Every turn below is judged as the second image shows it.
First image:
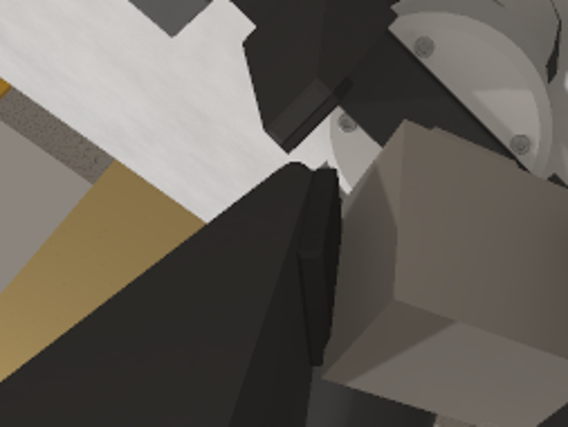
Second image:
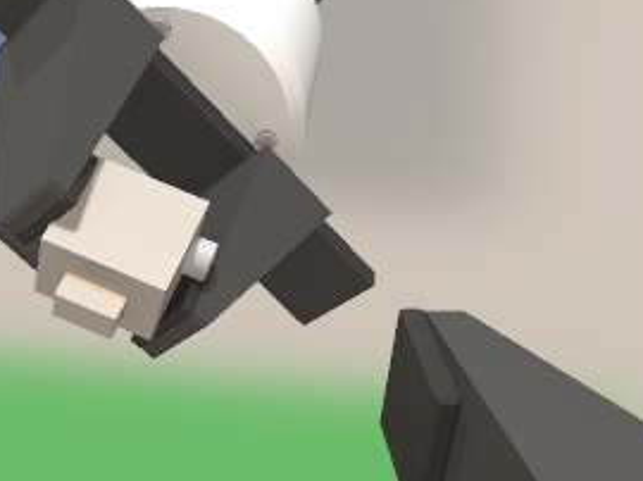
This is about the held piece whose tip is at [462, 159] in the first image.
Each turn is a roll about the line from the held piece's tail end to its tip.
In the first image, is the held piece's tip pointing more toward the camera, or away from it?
Away
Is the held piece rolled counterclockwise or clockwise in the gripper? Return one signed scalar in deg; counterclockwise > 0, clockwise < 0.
30
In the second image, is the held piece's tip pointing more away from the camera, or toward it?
Toward
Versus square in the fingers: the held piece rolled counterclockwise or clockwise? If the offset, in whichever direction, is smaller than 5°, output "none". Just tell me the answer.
Counterclockwise
